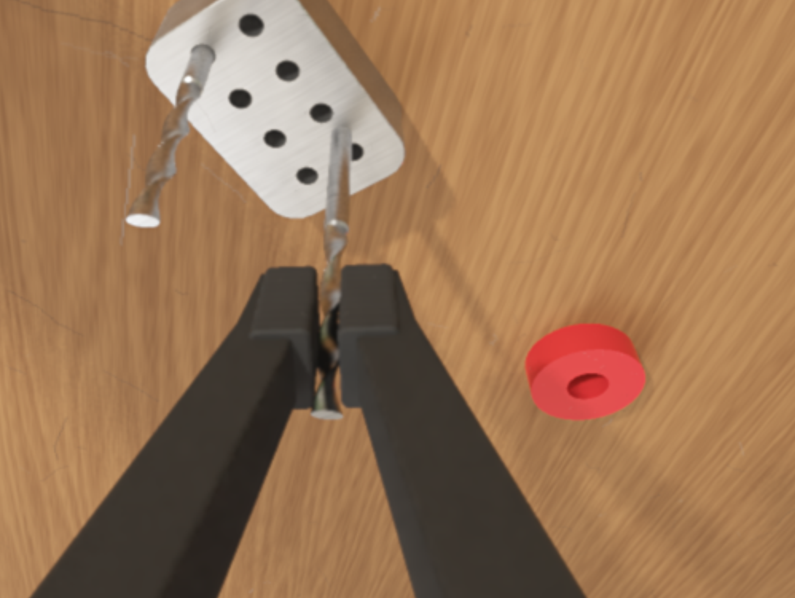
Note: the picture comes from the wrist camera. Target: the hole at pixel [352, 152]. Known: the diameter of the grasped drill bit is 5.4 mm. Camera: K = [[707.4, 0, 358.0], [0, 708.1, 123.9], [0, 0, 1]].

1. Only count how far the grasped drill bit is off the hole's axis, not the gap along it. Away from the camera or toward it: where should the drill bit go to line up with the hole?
Away from it
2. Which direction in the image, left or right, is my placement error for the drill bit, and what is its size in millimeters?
Left, 2.9 mm
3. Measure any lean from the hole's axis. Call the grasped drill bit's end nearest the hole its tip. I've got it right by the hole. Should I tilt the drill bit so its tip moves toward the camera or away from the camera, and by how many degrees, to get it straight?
Tip away from the camera, 2°
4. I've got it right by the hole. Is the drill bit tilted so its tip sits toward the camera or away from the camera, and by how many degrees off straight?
Tip toward the camera, 2°
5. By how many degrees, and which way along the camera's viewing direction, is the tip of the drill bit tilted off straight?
2° toward the camera
